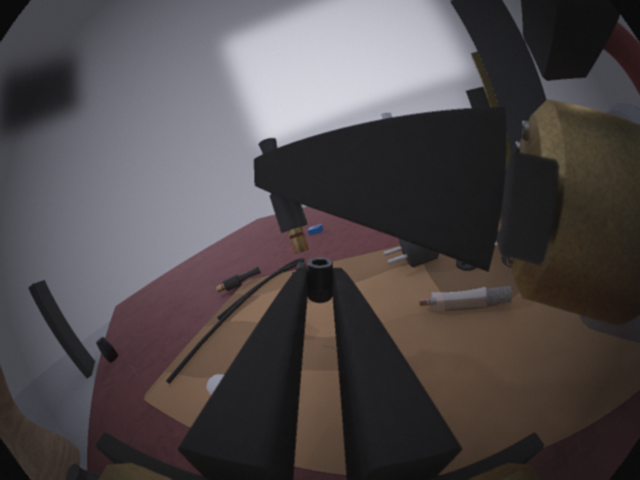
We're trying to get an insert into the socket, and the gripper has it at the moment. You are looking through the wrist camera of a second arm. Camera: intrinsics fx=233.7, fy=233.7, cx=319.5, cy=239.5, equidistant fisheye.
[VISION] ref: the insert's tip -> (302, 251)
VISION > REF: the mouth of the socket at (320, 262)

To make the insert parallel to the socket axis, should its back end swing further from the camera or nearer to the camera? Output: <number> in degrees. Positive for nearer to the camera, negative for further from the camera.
15
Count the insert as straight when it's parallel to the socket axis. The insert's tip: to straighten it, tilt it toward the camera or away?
Away, by 15°.
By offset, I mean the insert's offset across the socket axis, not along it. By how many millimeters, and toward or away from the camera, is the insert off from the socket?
2.6 mm away from the camera.
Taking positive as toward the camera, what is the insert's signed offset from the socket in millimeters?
-2.6 mm
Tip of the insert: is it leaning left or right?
Right.
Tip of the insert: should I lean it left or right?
Left.
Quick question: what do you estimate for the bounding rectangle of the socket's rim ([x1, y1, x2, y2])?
[312, 259, 327, 265]
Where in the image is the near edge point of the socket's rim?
(320, 265)
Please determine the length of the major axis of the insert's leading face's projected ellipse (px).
14 px
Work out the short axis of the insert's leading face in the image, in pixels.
1 px
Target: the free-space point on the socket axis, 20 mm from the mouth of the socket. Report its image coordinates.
(320, 229)
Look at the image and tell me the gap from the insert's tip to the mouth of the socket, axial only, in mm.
5.8 mm
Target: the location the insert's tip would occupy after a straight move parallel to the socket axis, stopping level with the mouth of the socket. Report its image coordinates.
(302, 260)
